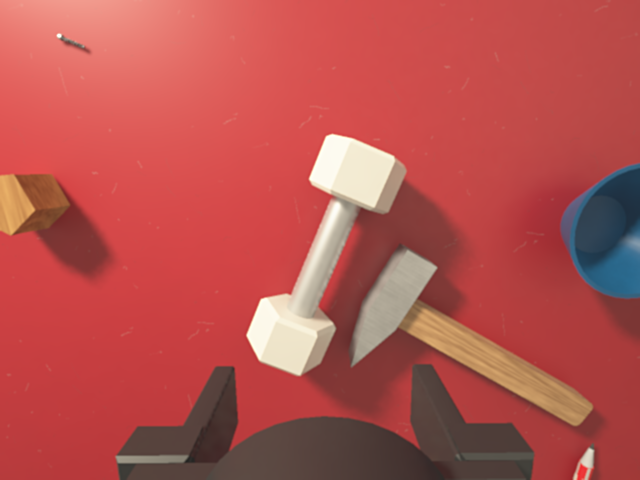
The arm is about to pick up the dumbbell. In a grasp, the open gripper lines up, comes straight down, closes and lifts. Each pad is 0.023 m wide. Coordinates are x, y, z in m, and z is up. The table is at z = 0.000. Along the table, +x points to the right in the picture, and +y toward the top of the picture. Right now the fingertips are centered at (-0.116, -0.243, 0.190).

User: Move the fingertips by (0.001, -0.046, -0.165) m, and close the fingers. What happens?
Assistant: A finger hits the dumbbell on the way in.

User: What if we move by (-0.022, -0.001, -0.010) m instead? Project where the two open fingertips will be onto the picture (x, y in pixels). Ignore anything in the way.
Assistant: (186, 380) and (346, 378)

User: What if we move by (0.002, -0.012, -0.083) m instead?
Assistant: (274, 325) and (377, 324)
